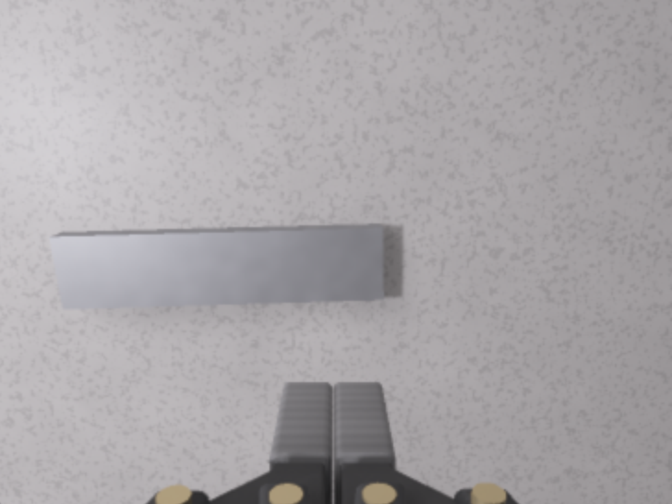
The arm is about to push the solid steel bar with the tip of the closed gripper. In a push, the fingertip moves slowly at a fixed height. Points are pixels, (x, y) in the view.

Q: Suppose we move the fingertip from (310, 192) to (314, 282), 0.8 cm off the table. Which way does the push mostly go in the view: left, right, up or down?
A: down

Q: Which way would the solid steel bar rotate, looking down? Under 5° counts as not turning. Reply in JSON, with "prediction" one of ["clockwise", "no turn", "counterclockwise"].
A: {"prediction": "clockwise"}
